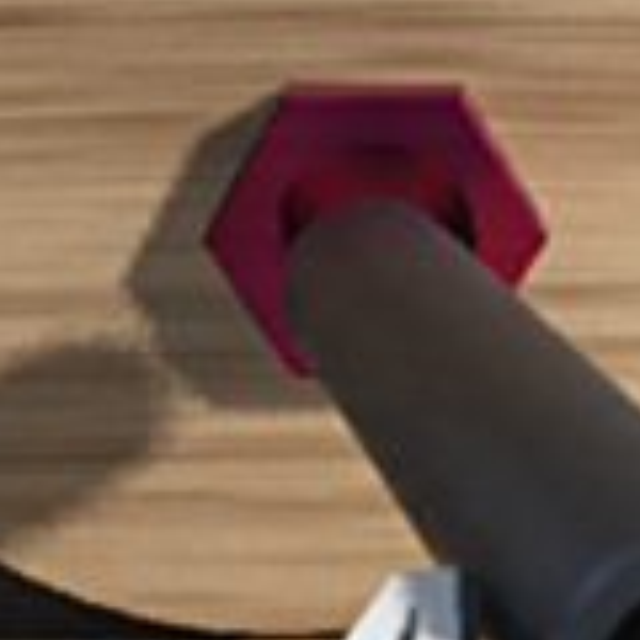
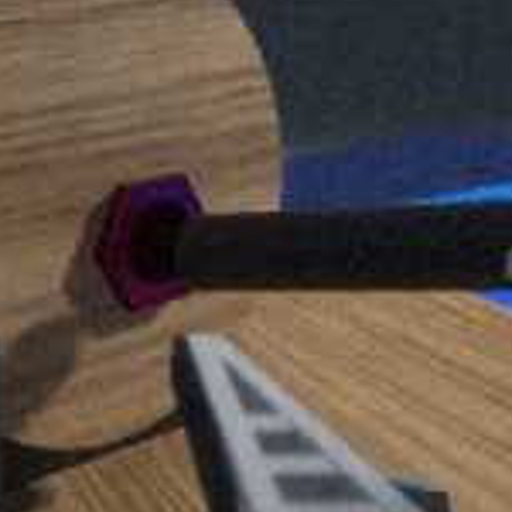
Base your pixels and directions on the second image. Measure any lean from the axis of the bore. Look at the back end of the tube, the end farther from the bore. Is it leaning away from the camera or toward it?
Away
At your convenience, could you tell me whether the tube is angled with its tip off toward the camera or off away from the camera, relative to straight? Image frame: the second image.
Toward
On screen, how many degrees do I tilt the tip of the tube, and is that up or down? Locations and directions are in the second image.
10°, up
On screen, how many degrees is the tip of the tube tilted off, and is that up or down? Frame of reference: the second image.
10°, down
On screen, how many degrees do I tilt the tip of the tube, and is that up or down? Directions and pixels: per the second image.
10°, up
